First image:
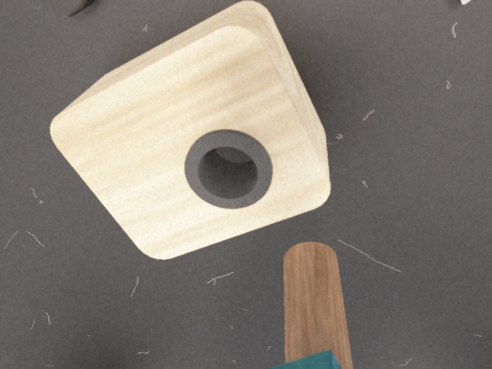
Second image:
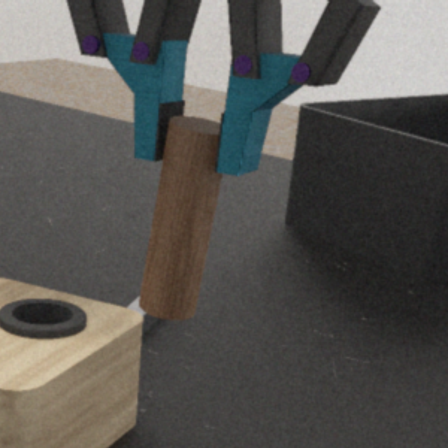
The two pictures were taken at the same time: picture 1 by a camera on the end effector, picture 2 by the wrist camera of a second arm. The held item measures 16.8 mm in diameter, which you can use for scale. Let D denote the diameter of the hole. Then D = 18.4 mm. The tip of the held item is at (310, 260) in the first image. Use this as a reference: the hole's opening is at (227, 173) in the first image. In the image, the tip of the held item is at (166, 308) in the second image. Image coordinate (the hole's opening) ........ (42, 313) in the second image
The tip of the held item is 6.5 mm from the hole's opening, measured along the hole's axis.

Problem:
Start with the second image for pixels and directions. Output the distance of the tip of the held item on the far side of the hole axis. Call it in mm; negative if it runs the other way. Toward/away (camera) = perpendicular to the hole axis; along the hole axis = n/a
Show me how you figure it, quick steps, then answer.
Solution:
The second image: tip at (166, 308), hole at (42, 313)
The first image: tip at (310, 260), hole at (227, 173)
Let g be the gap along the axis, d the offset away from the second image's camera, and s the offset to the right in the second image
s ≈ 36.8 mm
In the second image it looks 2.6 mm out along the axis: 0.93 g + 0.36 d - 0.02 s = 2.6
In the first image it looks 19.3 mm out along the axis: 0.54 g - 0.8 d + 0.27 s = 19.3
Solving: g = 6.4 mm, d = -7.4 mm
=> -7.4
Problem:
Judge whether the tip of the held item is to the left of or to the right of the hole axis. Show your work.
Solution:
Tip at (166, 308), hole at (42, 313)
Gap along the axis ≈ 6.5 mm
Pushed straight in, it lands at (165, 328)
Its miss has a component of 123.4 px to the right
Scale that way ≈ 3.35 px/mm
Offset = 123.4 / 3.35 = 36.8 mm
=> Right
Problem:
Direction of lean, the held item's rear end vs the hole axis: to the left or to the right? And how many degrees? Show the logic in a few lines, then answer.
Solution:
Tip at (166, 308)
50 mm back along its center line: (198, 137)
If it were straight, that would be at (180, 133)
The difference has a component of 17.8 px to the right
At about 3.7 px/mm, that's 17.8 / 3.7 = 4.8 mm
Its rear end leans asin(4.8 / 50) = 6° that way, so its tip points to the left
=> 6° right
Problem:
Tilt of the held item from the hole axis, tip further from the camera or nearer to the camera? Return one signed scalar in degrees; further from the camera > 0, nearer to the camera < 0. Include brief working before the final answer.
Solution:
Tip at (166, 308)
50 mm back along its center line: (198, 137)
If it were straight, that would be at (180, 133)
The difference has a component of 1.9 px nearer to the camera
At about 0.8 px/mm, that's 1.9 / 0.8 = 2.4 mm
Its rear end leans asin(2.4 / 50) = 3° that way, so its tip points further from the camera
=> 3
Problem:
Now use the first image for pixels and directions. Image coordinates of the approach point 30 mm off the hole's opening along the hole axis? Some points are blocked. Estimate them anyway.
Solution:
(209, 238)
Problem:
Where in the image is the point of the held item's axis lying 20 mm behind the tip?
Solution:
(314, 314)
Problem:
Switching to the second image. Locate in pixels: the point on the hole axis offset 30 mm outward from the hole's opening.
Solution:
(43, 215)
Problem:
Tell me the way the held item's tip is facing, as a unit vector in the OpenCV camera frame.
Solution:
[-0.16, 0.85, 0.51]
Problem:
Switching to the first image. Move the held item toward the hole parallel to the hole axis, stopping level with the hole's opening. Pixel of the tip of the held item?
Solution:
(309, 246)
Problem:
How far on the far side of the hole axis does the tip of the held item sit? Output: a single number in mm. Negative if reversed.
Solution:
24.9
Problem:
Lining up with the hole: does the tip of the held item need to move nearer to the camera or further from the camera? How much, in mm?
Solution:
24.9 mm nearer
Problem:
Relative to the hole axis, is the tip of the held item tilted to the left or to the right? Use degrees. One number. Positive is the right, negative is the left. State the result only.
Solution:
-3
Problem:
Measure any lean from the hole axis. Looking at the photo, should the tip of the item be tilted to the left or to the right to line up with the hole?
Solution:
To the right.
